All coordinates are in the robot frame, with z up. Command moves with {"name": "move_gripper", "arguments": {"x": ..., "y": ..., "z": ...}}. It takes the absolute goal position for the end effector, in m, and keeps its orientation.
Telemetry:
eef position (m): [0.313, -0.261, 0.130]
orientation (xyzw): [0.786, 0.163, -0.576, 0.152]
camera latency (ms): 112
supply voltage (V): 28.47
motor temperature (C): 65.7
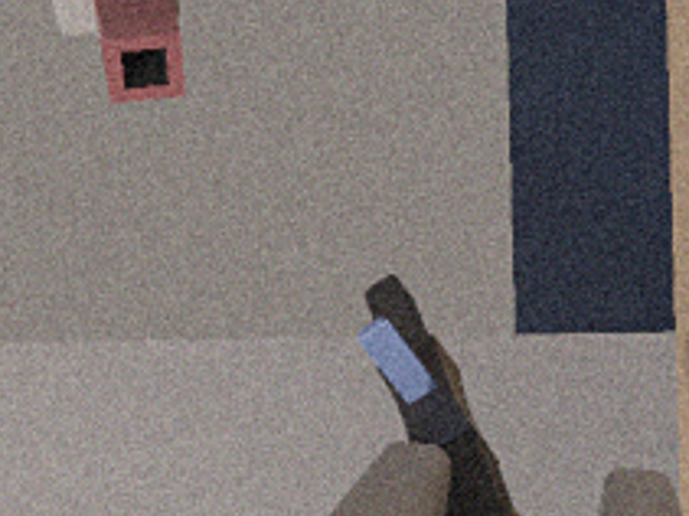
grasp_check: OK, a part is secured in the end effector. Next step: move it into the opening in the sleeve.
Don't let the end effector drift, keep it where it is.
{"name": "move_gripper", "arguments": {"x": 0.313, "y": -0.261, "z": 0.130}}
